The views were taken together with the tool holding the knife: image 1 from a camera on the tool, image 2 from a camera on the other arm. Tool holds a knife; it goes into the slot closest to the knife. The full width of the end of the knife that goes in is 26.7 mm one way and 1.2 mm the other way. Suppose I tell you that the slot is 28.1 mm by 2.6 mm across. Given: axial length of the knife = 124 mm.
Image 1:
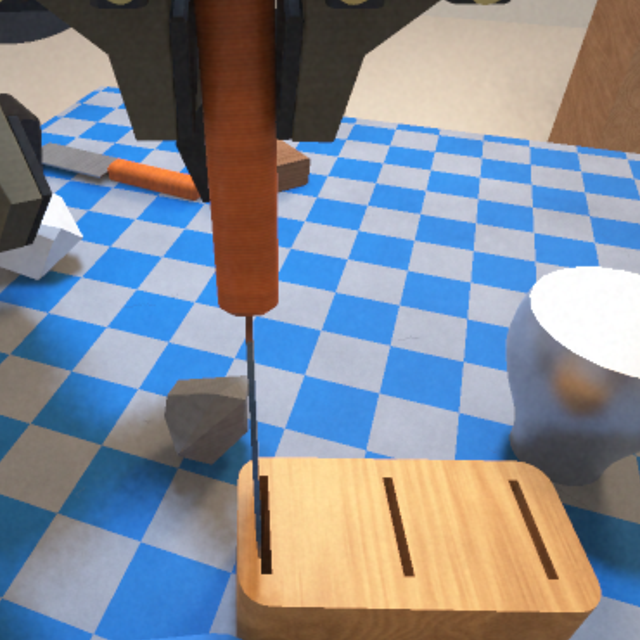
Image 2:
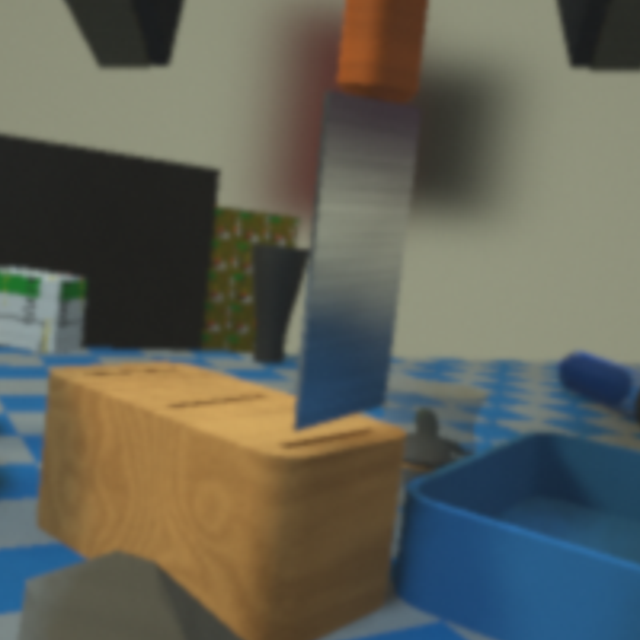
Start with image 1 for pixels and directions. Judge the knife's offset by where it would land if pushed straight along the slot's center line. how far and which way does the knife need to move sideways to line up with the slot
2 mm right

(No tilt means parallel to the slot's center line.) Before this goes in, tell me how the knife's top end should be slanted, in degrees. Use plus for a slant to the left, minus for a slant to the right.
-4°

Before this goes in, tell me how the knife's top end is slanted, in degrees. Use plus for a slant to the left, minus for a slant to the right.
+4°

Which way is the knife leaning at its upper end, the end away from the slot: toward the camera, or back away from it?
Back away from it
